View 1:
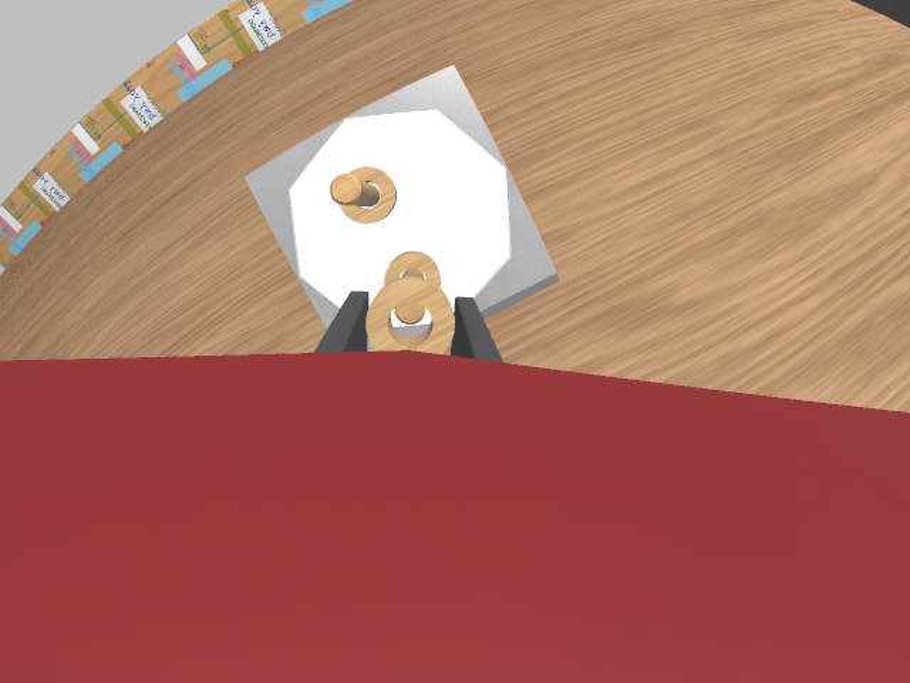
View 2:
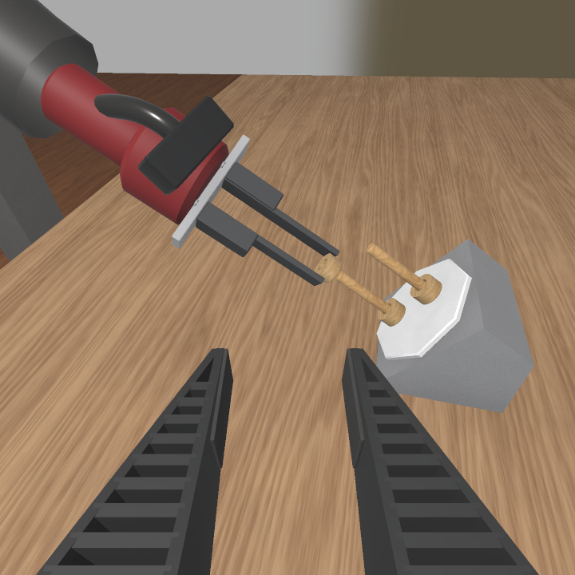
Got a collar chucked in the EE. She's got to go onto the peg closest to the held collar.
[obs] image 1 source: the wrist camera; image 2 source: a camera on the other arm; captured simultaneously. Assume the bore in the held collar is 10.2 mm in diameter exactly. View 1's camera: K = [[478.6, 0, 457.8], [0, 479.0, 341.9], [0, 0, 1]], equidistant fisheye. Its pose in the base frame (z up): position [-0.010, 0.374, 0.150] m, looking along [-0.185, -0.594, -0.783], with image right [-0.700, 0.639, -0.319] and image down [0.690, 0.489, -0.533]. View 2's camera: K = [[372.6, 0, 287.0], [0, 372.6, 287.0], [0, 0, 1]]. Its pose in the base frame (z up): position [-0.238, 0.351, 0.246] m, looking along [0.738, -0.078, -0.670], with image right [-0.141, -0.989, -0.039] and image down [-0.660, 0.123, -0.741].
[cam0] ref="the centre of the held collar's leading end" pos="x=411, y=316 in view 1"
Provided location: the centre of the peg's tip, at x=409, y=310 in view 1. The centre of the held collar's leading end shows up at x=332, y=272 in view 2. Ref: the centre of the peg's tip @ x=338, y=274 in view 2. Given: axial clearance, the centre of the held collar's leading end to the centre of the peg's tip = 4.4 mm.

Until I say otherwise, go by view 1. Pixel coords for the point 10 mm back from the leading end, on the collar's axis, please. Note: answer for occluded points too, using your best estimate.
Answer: x=410, y=323
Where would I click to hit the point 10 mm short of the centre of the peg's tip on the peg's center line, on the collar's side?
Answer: x=409, y=318
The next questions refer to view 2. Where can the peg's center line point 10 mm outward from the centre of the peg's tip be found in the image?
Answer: x=327, y=267
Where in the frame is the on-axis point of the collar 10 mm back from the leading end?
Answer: x=322, y=264
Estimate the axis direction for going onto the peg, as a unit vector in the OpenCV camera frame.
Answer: [0.81, 0.54, 0.22]
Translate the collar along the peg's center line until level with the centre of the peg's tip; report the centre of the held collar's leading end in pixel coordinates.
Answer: x=337, y=275
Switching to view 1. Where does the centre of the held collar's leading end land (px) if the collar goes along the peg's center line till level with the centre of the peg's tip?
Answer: x=411, y=312
